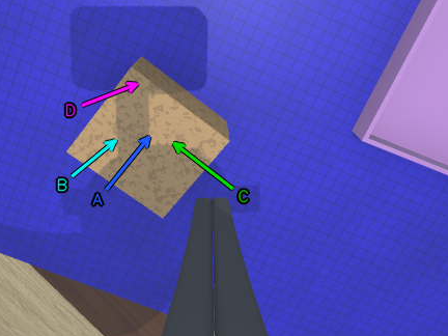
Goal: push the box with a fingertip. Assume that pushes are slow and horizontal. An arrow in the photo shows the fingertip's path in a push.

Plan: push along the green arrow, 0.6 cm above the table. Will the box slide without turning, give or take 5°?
Yes
